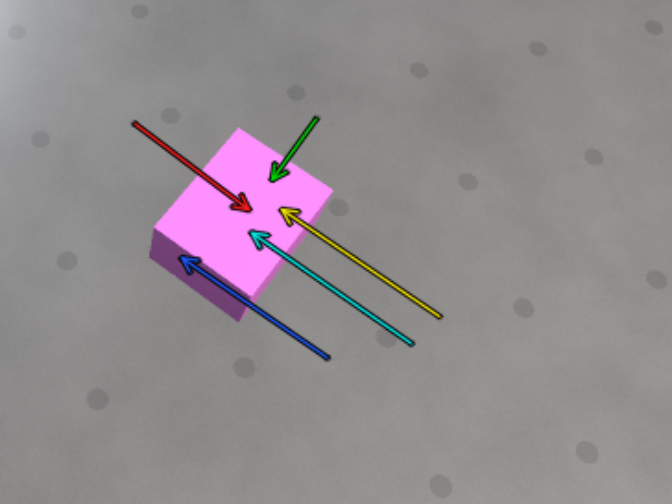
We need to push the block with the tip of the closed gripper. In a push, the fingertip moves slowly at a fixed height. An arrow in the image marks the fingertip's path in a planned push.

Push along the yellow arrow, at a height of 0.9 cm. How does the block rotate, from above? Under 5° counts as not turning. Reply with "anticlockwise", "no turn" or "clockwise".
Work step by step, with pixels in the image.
The push goes from [439, 316] to [281, 209].
In the image, it goes mostly left.
The center of mass is at [238, 224]. Projected to the push's height, it's at [237, 228].
The push's line passes above the center of mass.
Pushing left, above the center of mass, turns it counterclockwise.
Answer: anticlockwise
